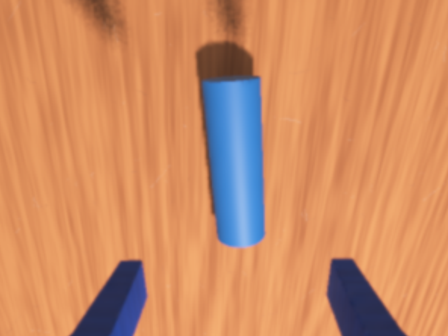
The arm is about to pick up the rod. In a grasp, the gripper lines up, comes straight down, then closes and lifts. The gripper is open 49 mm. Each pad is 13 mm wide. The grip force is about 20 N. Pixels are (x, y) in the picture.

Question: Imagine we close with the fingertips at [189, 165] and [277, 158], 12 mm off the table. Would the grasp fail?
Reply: No
